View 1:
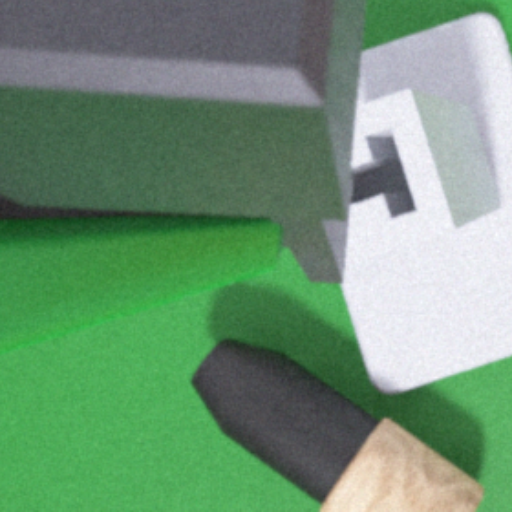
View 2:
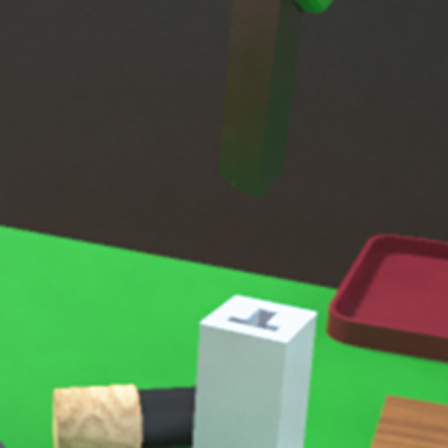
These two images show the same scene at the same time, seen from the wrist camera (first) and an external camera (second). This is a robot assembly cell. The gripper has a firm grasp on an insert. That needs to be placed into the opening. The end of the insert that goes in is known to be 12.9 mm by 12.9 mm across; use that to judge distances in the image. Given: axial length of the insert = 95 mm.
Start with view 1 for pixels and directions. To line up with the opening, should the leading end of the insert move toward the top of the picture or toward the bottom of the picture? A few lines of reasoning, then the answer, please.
Tip at (293, 226), opening at (362, 182)
Gap along the axis ≈ 34.1 mm
Pushed straight in, it lands at (363, 210)
Its miss has a component of 28.2 px toward the bottom of the picture
Scale that way ≈ 6.68 px/mm
Offset = 28.2 / 6.68 = 4.2 mm
Answer: up
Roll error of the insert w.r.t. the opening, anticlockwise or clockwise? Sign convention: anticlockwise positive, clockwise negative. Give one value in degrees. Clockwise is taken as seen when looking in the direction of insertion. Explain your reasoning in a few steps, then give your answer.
Across its tip, its midline runs from (237, 224) to (348, 229)
Matched to the opening, that would run from (238, 243) to (346, 210)
So it's rolled about 21° clockwise
Answer: -21
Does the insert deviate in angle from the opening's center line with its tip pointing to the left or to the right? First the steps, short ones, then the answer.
Tip at (293, 226)
50 mm back along its center line: (242, 129)
If it were straight, that would be at (81, 276)
The difference has a component of 143.2 px to the right
At about 13.32 px/mm, that's 143.2 / 13.32 = 10.8 mm
Its rear end leans asin(10.8 / 50) = 12° that way, so its tip points to the left
Answer: left
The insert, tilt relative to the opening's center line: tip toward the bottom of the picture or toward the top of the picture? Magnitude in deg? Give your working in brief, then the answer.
Tip at (293, 226)
50 mm back along its center line: (242, 129)
If it were straight, that would be at (81, 276)
The difference has a component of 145.2 px toward the top of the picture
At about 13.59 px/mm, that's 145.2 / 13.59 = 10.7 mm
Its rear end leans asin(10.7 / 50) = 12° that way, so its tip points toward the bottom of the picture
Answer: down, 12°
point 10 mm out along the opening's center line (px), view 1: (344, 184)
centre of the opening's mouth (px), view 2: (259, 317)
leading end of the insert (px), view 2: (256, 179)
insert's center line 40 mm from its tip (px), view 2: (274, 18)
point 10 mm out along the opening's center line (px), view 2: (263, 279)
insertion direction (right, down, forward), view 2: [-0.08, 0.93, 0.35]
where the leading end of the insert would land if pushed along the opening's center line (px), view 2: (246, 312)
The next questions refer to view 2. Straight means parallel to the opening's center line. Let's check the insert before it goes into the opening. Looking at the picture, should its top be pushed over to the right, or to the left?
Left
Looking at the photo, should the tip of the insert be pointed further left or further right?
It should be pointed further right.
